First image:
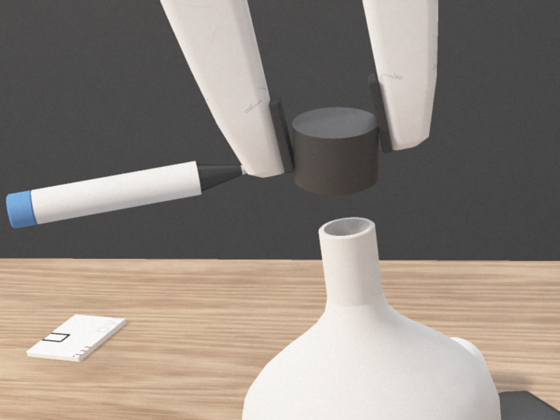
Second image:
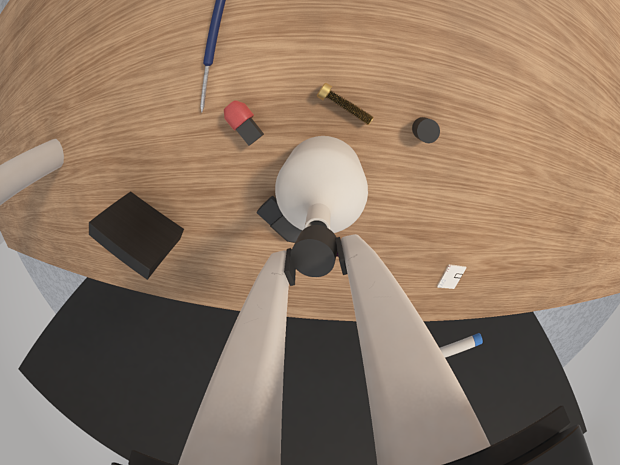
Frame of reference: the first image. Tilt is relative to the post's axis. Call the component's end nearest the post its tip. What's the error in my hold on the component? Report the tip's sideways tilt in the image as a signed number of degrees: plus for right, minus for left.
-5°

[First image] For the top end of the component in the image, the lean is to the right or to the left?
right

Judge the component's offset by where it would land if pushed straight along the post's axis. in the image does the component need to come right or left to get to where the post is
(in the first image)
right

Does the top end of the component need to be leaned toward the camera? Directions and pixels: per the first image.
No

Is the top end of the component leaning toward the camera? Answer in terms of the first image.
Yes
